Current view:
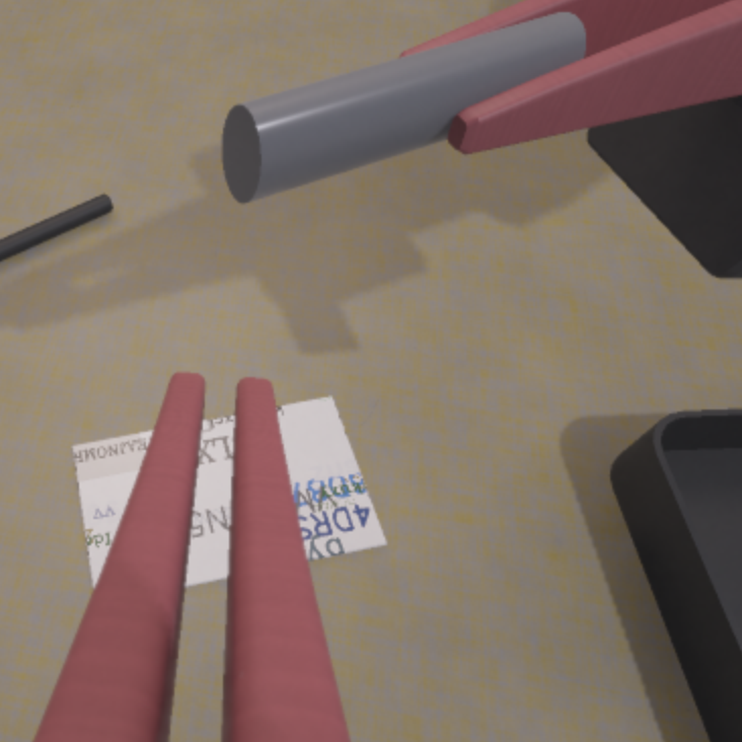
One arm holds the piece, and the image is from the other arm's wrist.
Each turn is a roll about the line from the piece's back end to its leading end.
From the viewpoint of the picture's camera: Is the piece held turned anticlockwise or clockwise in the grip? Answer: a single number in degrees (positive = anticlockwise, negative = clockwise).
-15
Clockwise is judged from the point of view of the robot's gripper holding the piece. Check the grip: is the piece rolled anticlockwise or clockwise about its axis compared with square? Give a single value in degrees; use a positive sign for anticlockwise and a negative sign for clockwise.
15
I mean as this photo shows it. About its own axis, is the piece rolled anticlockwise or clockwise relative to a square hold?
clockwise
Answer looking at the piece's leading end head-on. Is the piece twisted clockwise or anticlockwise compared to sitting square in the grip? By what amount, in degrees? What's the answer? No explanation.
clockwise, 15°
